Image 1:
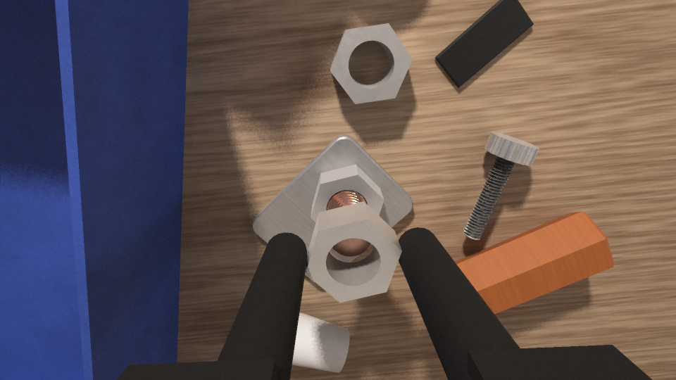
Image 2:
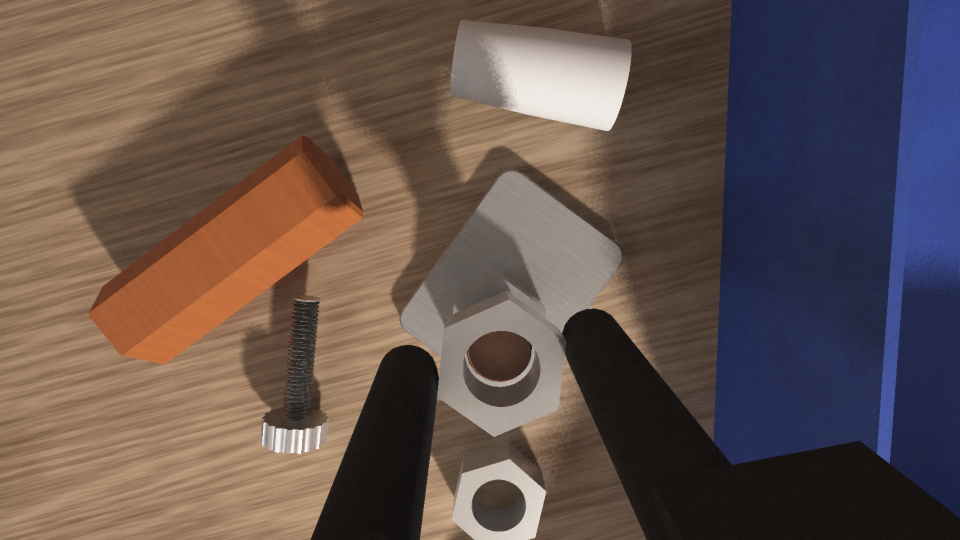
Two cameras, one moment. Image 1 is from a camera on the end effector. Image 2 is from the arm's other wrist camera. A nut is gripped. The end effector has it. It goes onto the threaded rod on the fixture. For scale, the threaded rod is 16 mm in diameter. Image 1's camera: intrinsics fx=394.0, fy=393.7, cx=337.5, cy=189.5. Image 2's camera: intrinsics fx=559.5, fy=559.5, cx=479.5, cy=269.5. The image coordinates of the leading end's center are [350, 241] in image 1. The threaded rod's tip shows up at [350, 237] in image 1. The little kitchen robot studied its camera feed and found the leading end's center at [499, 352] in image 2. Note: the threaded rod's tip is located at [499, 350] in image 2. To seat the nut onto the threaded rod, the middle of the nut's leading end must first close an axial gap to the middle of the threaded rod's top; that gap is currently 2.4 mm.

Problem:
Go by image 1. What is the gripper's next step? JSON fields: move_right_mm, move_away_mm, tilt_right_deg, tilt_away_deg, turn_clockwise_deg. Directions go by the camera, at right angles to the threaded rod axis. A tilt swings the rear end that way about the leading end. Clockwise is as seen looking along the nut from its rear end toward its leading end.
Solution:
{"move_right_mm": 0.0, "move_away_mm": -0.1, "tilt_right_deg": 0, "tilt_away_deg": 0, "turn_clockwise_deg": 0}
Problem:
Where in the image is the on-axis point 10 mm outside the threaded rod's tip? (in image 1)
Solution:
[352, 252]
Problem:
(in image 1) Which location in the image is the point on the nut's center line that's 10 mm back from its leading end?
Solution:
[352, 256]
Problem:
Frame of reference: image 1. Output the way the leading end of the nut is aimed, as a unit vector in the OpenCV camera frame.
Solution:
[-0.03, -0.35, 0.94]
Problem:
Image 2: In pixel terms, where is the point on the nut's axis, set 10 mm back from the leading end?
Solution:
[500, 364]
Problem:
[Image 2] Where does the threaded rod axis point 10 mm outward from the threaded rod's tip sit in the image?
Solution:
[500, 361]
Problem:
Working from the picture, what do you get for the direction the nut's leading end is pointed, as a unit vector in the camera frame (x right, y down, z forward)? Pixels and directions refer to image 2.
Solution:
[0.01, -0.10, 0.99]
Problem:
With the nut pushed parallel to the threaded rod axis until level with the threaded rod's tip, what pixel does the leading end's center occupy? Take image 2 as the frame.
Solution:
[499, 350]
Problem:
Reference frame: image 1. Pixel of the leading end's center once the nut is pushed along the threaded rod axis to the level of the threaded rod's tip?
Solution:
[350, 237]
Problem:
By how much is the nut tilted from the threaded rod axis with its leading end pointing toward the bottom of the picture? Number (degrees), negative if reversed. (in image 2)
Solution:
0
